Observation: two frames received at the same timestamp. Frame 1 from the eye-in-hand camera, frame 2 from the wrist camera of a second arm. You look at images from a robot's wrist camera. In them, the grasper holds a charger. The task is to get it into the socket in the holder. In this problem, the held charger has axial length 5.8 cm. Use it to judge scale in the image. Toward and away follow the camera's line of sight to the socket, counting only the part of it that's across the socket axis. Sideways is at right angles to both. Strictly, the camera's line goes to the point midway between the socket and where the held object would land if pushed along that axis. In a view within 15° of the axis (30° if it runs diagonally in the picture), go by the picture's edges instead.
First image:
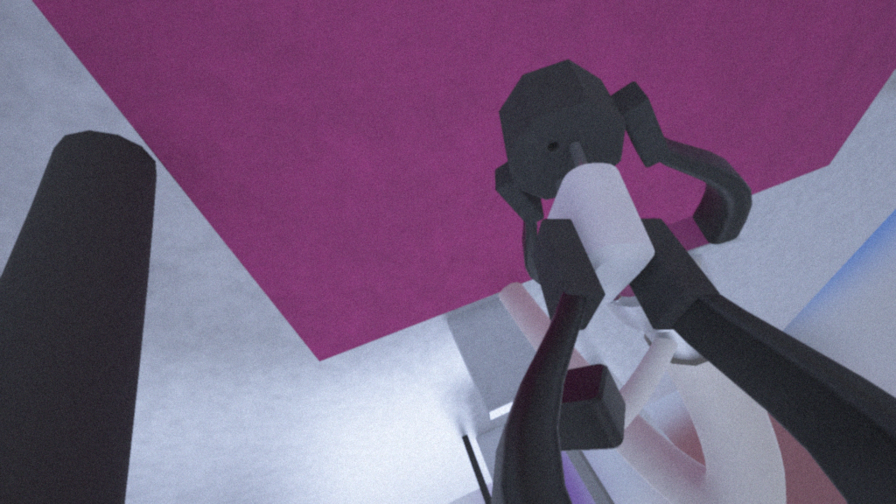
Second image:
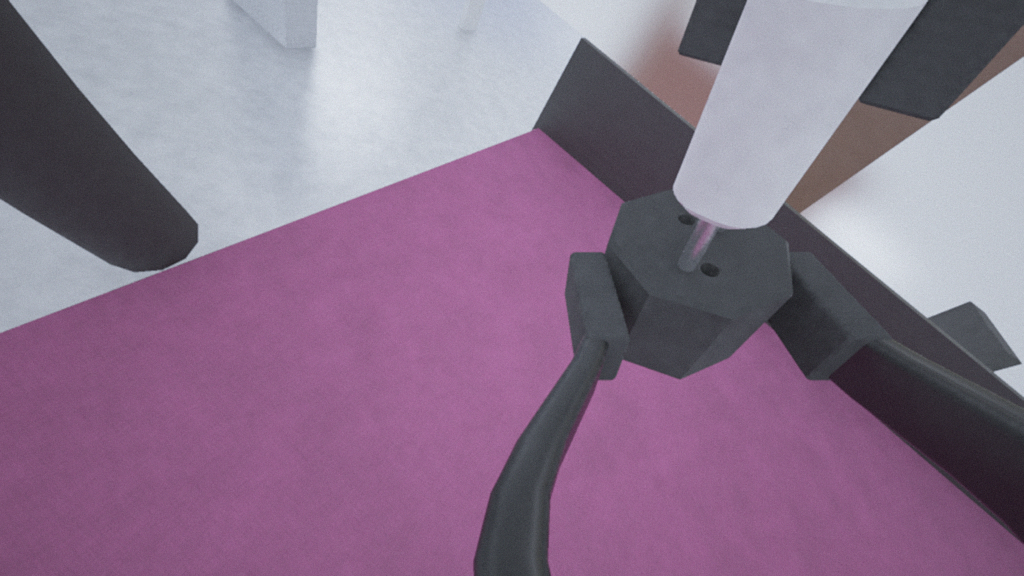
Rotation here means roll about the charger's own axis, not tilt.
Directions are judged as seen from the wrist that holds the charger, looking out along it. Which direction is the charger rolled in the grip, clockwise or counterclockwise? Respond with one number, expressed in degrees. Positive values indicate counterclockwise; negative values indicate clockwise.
0
